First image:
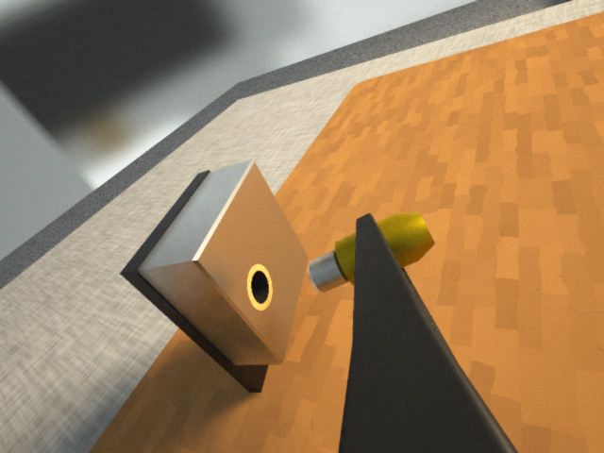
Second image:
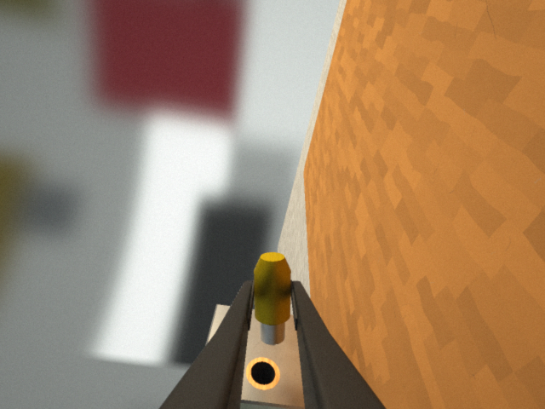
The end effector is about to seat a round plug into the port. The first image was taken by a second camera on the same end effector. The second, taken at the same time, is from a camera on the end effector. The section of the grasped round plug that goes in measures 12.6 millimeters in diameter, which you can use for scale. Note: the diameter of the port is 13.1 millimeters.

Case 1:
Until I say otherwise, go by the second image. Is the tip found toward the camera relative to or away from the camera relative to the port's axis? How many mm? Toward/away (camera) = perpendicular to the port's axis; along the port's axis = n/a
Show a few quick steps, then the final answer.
The second image: tip at (272, 339), port at (263, 372)
The first image: tip at (313, 278), port at (260, 286)
Let g be the gap along the axis, d the offset away from the second image's camera, and s the offset to the right in the second image
s ≈ 1.0 mm
In the second image it looks 15.0 mm out along the axis: 0.6 g + 0.8 d = 15.0
In the first image it looks 19.8 mm out along the axis: 0.85 g + 0.42 d + 0.34 s = 19.8
Solving: g = 21.7 mm, d = 2.5 mm
Answer: away, 2.5 mm
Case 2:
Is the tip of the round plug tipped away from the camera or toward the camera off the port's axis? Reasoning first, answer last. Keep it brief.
Tip at (272, 339)
30 mm back along its center line: (272, 284)
If it were straight, that would be at (283, 292)
The difference has a component of 7.7 px away from the camera
At about 1.4 px/mm, that's 7.7 / 1.4 = 5.5 mm
Its tail end leans asin(5.5 / 30) = 11° that way, so its tip points toward the camera
Answer: toward
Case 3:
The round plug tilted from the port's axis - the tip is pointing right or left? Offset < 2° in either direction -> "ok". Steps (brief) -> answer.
Tip at (272, 339)
30 mm back along its center line: (272, 284)
If it were straight, that would be at (283, 292)
The difference has a component of 12.4 px left
At about 2.14 px/mm, that's 12.4 / 2.14 = 5.8 mm
Its tail end leans asin(5.8 / 30) = 11° that way, so its tip points right
Answer: right
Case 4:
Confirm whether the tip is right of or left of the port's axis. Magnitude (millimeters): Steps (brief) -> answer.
Tip at (272, 339), port at (263, 372)
Gap along the axis ≈ 21.9 mm
Pushed straight in, it lands at (265, 369)
Its miss has a component of 2.0 px right
Scale that way ≈ 1.91 px/mm
Offset = 2.0 / 1.91 = 1.0 mm
Answer: right, 1.0 mm
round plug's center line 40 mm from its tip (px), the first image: (415, 232)
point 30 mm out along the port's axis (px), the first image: (331, 278)
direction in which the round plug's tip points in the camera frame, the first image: [-0.84, 0.43, 0.32]
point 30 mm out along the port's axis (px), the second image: (272, 330)
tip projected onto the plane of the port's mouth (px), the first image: (263, 284)
